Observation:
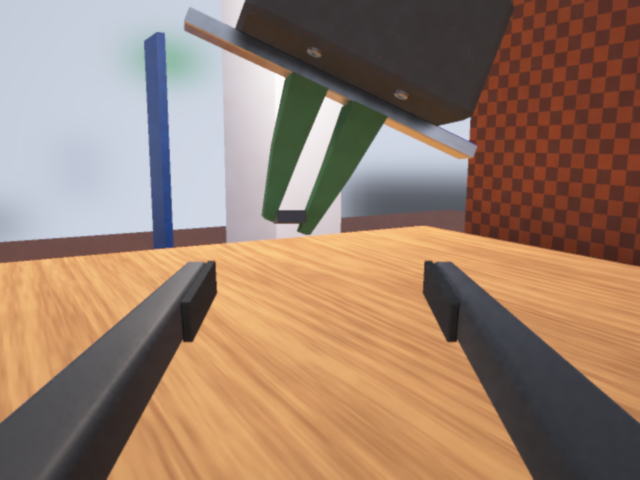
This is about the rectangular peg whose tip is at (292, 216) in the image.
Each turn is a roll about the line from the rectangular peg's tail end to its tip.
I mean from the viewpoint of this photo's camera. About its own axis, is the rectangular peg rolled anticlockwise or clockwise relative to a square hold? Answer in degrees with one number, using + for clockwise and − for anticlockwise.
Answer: -22
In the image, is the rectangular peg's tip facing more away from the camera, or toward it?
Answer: toward
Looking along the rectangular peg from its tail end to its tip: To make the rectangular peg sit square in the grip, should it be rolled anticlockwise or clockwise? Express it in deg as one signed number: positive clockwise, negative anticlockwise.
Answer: -22
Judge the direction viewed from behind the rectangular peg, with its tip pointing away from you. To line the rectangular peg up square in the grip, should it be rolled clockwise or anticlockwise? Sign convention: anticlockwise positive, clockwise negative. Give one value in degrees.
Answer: +22
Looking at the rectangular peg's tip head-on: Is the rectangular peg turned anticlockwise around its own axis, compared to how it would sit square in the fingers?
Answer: yes
